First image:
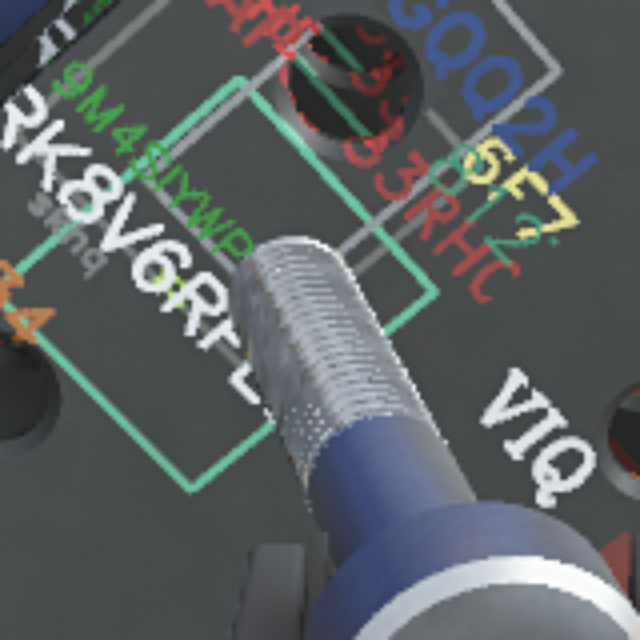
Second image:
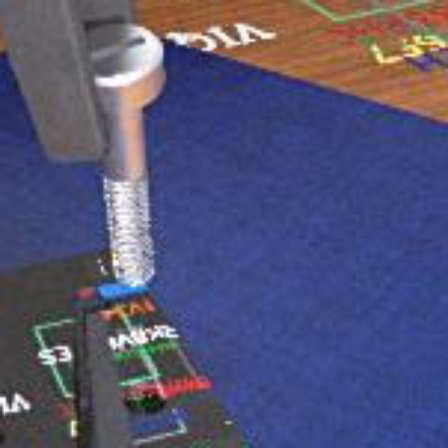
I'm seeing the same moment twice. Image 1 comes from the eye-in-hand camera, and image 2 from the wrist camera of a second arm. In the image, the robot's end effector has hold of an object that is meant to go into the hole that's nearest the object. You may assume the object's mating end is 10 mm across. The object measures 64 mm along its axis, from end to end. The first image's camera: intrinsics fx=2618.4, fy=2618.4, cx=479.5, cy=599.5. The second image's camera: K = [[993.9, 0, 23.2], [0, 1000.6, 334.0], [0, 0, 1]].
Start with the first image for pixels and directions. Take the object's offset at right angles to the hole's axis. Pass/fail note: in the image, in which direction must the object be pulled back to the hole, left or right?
Right

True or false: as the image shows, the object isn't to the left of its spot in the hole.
False

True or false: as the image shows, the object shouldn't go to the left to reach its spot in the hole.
True

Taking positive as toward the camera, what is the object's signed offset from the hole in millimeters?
-5 mm

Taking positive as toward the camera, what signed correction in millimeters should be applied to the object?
+5 mm

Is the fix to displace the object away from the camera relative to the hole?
No

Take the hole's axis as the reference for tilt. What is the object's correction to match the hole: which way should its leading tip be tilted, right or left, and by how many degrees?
Right, 13 degrees

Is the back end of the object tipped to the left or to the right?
right

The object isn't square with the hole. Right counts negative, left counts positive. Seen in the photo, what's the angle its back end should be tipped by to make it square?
13°
